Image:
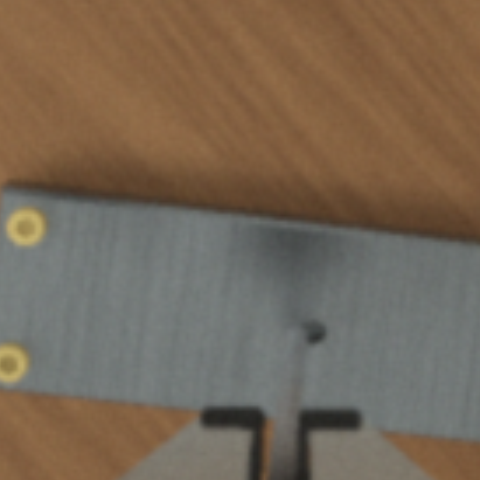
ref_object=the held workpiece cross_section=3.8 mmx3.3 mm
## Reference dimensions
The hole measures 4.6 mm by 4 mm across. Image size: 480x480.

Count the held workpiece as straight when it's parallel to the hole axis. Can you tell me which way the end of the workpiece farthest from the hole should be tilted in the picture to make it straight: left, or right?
Right
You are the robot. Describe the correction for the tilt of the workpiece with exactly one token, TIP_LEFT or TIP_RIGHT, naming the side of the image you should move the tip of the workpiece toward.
TIP_LEFT
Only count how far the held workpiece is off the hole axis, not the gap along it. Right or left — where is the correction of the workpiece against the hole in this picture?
Right
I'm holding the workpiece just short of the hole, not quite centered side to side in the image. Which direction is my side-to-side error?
Leftward.
